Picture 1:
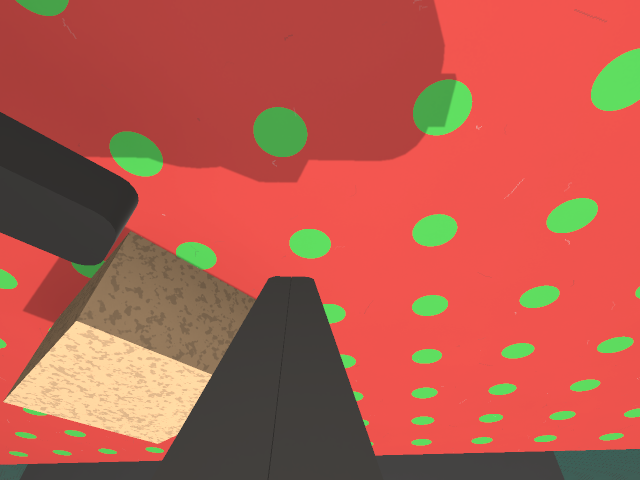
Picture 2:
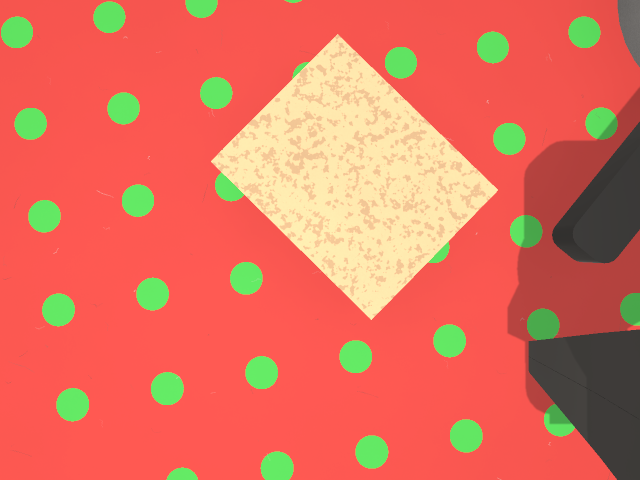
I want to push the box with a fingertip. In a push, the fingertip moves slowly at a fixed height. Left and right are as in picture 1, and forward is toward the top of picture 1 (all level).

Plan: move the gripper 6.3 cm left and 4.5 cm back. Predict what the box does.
It slides, and turns counterclockwise by about 10° (seen from above).

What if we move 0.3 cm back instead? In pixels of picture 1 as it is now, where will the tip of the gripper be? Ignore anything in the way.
[292, 287]

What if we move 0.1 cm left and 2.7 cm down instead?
[295, 222]

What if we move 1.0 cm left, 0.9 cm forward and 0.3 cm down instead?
[257, 252]

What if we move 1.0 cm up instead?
[289, 308]
